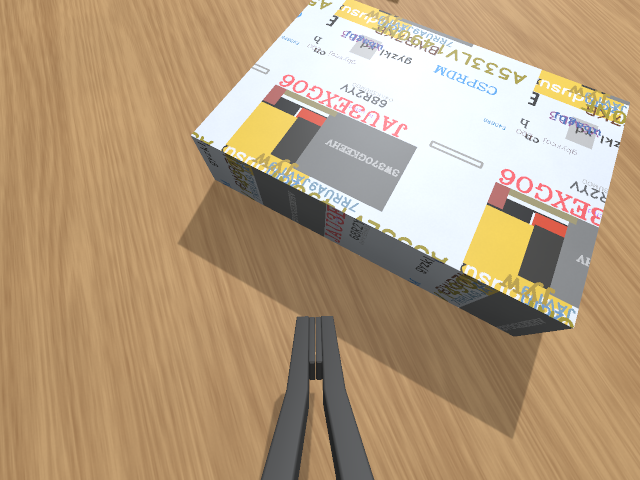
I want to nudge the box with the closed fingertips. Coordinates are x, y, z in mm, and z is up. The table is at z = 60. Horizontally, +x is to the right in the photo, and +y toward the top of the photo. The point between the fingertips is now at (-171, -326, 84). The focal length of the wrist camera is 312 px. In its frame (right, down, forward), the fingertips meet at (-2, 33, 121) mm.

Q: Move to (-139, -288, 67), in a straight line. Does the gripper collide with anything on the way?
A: Yes
